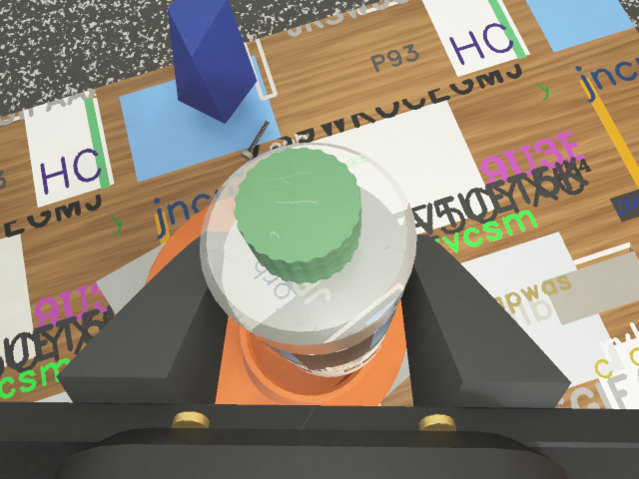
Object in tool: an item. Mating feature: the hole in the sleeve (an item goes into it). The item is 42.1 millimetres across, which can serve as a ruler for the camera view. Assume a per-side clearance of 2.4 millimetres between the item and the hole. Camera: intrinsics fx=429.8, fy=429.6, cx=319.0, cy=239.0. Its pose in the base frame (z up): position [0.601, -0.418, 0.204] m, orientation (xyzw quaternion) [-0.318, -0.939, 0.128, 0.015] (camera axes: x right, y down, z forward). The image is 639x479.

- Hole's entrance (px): (310, 327)
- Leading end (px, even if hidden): (329, 317)
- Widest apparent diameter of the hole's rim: 121 px
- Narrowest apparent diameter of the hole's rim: 118 px
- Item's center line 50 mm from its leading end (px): (318, 278)
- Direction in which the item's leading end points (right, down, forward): [0.08, 0.37, 0.93]
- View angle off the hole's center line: 14 degrees
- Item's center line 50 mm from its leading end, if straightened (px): (361, 274)
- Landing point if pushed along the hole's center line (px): (324, 324)
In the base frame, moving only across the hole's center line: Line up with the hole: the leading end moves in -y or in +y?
-y
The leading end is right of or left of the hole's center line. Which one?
Right
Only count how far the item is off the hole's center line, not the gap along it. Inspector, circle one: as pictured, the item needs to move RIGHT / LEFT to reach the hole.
Left
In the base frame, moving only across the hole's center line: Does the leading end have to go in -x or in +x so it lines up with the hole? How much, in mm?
+x, 5.2 mm
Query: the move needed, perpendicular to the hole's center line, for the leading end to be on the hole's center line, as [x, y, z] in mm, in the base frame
[5.2, -2.0, 1.3]
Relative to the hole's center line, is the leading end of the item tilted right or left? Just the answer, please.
Right
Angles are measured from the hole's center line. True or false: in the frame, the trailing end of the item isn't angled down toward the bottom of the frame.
False
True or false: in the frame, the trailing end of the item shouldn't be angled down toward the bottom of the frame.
True
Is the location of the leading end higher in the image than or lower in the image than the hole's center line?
Higher
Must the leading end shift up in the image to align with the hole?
No
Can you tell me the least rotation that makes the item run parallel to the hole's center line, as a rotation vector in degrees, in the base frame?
[-6, -11, -2]
